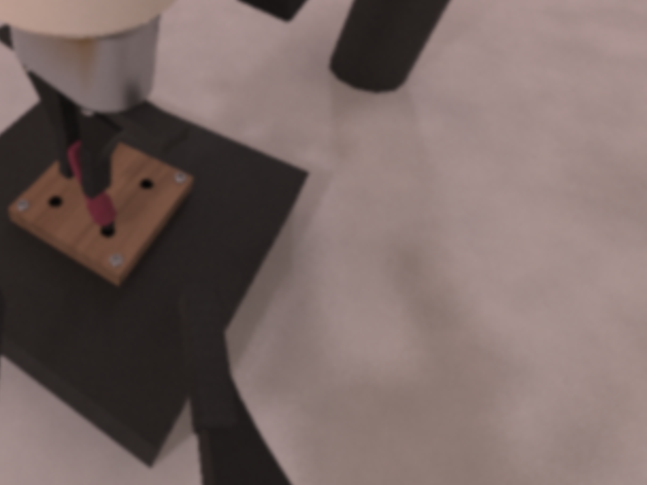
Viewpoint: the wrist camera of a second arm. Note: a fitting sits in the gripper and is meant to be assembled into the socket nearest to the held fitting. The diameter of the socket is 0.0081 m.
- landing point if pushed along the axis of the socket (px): (108, 228)
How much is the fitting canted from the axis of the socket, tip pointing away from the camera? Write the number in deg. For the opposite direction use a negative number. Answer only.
-2
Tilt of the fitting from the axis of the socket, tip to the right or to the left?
right
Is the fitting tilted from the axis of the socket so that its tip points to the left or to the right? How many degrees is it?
right, 16 degrees
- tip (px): (108, 224)
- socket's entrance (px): (107, 231)
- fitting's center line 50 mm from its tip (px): (78, 156)
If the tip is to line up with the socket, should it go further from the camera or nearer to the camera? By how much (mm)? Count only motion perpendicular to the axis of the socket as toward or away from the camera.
nearer, 1.9 mm
